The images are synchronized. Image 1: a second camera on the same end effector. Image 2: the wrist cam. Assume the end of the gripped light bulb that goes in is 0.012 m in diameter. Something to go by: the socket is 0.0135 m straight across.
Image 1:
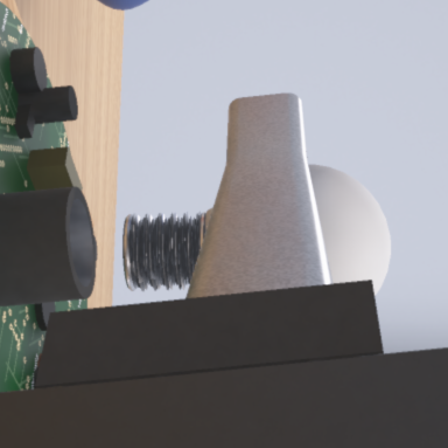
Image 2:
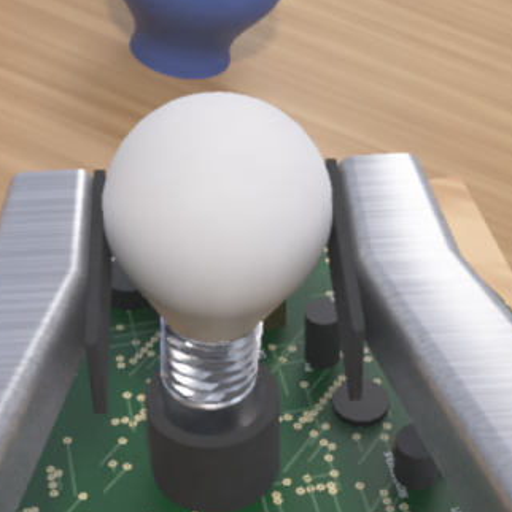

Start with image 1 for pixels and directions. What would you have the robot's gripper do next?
Swing the gripped light bulb's rear end 4° toward the top of the picture and 2° nearer to the camera, pivoting on its leading end. Shift the gripped light bulb 2.2 mm toward the top of the picture and 3.1 mm further from the camera. Then push it straight in.
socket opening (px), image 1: (81, 242)
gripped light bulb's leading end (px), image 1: (128, 252)
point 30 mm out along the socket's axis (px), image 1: (276, 224)
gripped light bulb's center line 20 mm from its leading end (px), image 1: (262, 248)
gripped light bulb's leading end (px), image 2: (208, 376)
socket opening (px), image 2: (211, 395)
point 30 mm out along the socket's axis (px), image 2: (201, 215)
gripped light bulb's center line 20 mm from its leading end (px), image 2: (215, 253)
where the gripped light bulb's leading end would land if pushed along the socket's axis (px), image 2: (211, 418)
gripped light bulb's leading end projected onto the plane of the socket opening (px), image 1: (78, 257)
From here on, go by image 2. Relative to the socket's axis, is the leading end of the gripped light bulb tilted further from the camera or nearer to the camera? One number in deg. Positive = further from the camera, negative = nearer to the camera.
1
